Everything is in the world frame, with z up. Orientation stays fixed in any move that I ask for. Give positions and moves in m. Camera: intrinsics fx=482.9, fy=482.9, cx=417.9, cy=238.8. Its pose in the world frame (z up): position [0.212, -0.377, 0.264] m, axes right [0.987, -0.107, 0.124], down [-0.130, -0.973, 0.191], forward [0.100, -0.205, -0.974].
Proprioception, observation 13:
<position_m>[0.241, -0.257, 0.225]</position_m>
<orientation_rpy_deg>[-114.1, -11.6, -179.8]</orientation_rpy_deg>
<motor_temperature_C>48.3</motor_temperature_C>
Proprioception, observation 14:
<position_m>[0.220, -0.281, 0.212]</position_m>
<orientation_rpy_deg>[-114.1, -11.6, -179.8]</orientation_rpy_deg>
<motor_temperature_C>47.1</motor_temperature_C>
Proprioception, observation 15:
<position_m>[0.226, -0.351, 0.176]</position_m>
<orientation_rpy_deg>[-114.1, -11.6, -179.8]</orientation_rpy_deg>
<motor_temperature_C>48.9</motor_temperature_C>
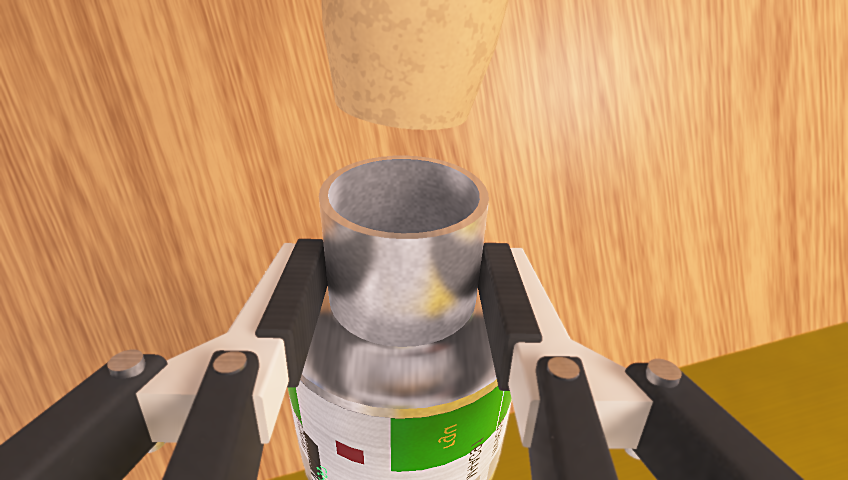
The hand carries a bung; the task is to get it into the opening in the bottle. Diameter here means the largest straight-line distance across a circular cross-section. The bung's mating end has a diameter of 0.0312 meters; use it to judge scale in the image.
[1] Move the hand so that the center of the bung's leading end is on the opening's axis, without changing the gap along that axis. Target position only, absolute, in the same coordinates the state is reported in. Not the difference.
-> [0.226, -0.352, 0.178]
